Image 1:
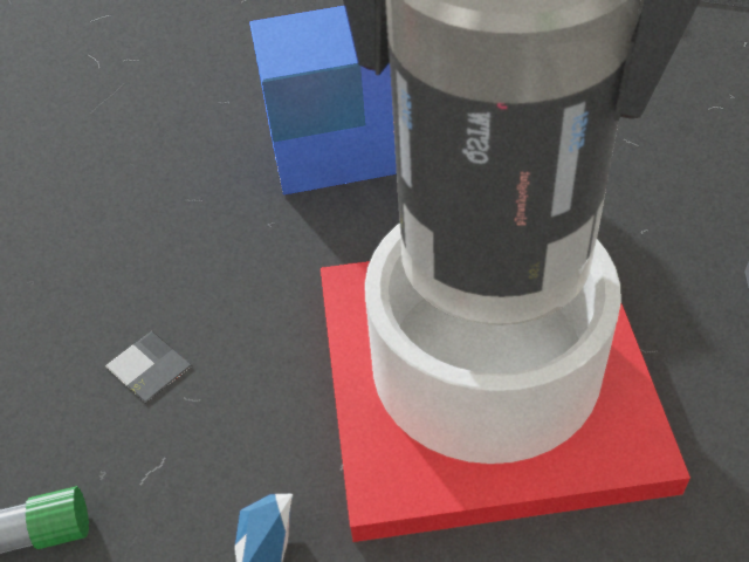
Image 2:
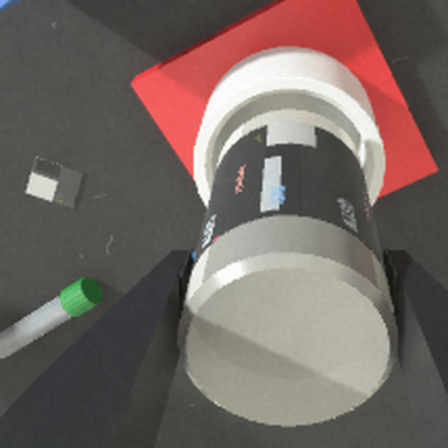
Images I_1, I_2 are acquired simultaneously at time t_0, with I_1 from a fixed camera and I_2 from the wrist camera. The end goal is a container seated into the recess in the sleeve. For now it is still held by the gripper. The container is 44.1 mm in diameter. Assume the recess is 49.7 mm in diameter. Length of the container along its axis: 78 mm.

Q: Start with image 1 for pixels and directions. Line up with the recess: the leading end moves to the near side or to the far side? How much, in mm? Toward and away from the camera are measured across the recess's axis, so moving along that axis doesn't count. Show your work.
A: Image 1: leading end at [495, 255], recess at [491, 282]
Image 2: leading end at [289, 174], recess at [289, 168]
Let g be the gap along the axis, d the offset away from image 1's camera, and s the offset to the right in image 1
s ≈ 0.6 mm
In image 1 it looks 6.4 mm out along the axis: 0.64 g + 0.76 d = 6.4
In image 2 it looks 1.8 mm out along the axis: 0.44 g - 0.87 d - 0.2 s = 1.8
Solving: g = 7.9 mm, d = 1.8 mm
Final answer: 1.8 mm to the near side

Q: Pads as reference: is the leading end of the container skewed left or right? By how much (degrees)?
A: 0°

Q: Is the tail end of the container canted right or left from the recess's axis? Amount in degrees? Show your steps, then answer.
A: Leading end at [495, 255]
50 mm back along its center line: [505, 82]
If it were straight, that would be at [507, 82]
The difference has a component of 1.9 px left
At about 5.25 px/mm, that's 1.9 / 5.25 = 0.4 mm
Its tail end leans asin(0.4 / 50) = 0° that way
Final answer: 0°
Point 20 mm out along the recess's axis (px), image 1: [495, 225]
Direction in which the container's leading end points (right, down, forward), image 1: [0.06, 0.65, 0.76]
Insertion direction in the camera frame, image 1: [0.06, 0.64, 0.76]
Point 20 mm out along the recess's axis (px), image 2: [289, 199]
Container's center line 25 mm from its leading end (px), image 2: [289, 216]
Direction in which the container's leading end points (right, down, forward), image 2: [0.01, -0.43, 0.90]
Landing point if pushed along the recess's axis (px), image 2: [289, 163]
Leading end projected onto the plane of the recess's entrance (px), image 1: [494, 277]
